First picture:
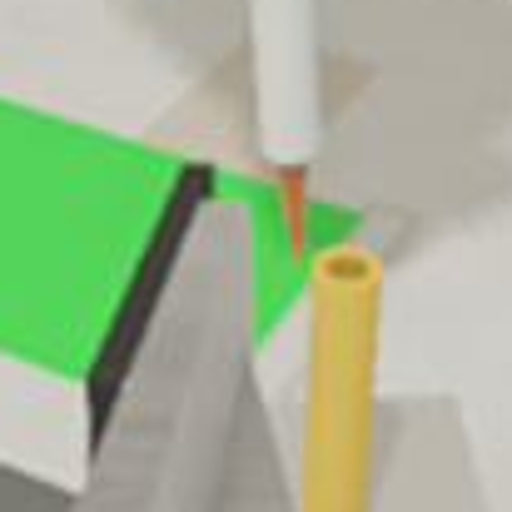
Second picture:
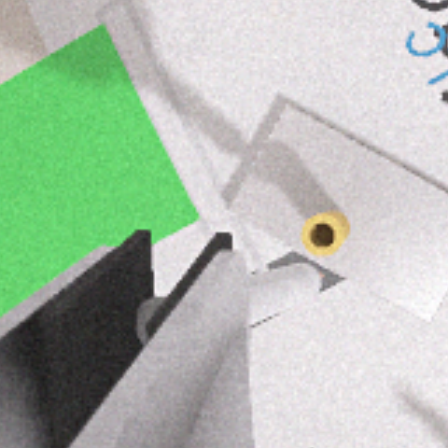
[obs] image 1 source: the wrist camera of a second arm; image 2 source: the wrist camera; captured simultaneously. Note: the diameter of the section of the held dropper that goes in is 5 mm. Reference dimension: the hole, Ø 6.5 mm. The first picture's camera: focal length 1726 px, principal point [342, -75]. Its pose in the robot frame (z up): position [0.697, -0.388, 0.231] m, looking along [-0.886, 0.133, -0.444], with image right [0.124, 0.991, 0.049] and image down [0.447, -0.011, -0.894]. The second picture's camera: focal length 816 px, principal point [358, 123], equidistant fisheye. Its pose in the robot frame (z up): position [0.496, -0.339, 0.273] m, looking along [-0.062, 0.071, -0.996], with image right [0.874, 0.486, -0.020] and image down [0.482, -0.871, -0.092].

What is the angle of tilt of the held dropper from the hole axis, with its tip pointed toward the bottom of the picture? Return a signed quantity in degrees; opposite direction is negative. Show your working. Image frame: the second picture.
Tip at [321, 275]
50 mm back along its center line: [259, 296]
If it were straight, that would be at [304, 300]
The difference has a component of 3.2 px toward the top of the picture
At about 5.34 px/mm, that's 3.2 / 5.34 = 0.6 mm
Its tail end leans asin(0.6 / 50) = 1° that way, so its tip points toward the bottom of the picture
So: +1
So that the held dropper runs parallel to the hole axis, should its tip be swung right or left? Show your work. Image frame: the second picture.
Tip at [321, 275]
50 mm back along its center line: [259, 296]
If it were straight, that would be at [304, 300]
The difference has a component of 45.3 px left
At about 5.38 px/mm, that's 45.3 / 5.38 = 8.4 mm
Its tail end leans asin(8.4 / 50) = 10° that way, so its tip points right
So: Left
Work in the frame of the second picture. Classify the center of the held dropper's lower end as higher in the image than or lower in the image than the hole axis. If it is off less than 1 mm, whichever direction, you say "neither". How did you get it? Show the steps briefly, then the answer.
Tip at [321, 275], hole at [322, 235]
Gap along the axis ≈ 5.2 mm
Pushed straight in, it lands at [322, 273]
Its miss has a component of 38.0 px toward the bottom of the picture
Scale that way ≈ 3.96 px/mm
Offset = 38.0 / 3.96 = 9.6 mm
So: Lower
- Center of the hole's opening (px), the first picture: [347, 268]
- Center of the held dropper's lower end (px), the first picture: [297, 262]
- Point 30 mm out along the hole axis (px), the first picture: [358, 100]
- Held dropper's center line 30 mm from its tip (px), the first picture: [287, 74]
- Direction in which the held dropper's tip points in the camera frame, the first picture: [0.04, 0.95, 0.31]
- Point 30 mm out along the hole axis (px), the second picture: [313, 241]
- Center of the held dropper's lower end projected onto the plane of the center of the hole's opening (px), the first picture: [296, 290]
